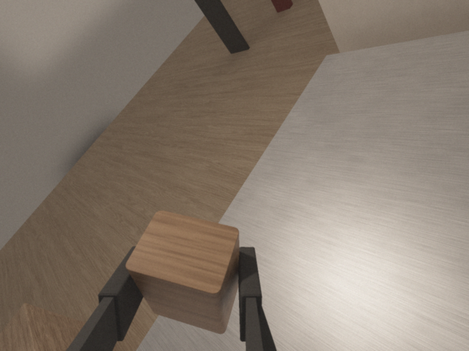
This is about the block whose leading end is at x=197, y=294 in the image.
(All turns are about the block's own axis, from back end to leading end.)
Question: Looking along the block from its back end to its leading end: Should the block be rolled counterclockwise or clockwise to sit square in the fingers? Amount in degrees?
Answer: Counterclockwise, 16°

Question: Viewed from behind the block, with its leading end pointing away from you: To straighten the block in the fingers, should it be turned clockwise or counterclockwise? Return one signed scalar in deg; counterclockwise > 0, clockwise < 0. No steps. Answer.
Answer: 16

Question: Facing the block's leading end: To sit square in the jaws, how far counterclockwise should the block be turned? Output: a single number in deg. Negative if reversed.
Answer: -16

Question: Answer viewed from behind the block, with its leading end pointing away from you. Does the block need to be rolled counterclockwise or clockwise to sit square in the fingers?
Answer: Counterclockwise
